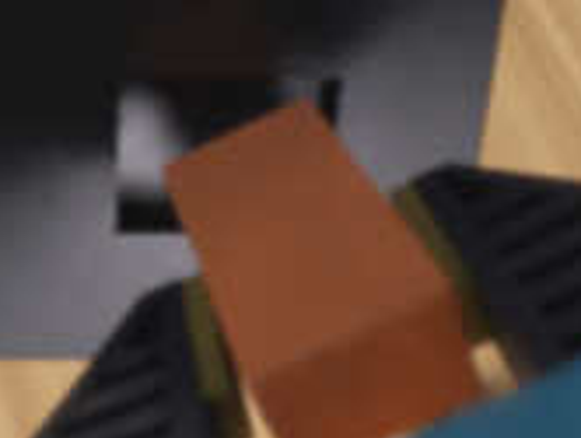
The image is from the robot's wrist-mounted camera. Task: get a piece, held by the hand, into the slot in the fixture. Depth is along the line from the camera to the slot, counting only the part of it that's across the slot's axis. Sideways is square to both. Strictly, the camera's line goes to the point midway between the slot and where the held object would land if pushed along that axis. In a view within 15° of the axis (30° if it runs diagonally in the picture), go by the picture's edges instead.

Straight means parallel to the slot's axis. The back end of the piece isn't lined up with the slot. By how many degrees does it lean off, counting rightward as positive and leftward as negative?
+2.5°
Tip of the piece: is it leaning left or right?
Left.
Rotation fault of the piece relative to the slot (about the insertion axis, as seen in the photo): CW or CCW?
CCW
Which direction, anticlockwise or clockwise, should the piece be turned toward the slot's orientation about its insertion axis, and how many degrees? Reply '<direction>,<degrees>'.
clockwise,27.1
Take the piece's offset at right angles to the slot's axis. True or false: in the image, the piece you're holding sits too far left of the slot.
False
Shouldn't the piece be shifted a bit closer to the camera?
Yes
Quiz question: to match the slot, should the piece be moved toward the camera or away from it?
Toward it
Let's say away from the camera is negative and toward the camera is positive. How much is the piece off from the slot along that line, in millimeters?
-1 mm
